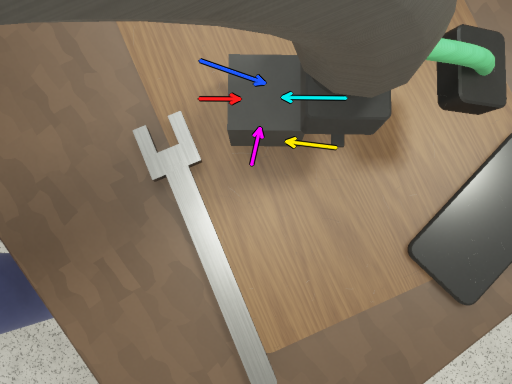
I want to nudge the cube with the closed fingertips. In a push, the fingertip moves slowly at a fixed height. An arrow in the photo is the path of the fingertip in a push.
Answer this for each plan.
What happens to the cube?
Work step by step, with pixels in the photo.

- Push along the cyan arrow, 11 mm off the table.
Center of mass: (266, 103)
Path: (345, 98) to (282, 97)
Looking along the push, its line passes 11 mm right of the center of mass.
Pushing on the right turns it counterclockwise.
Answer: It slides, and turns counterclockwise by about 5° (seen from above).
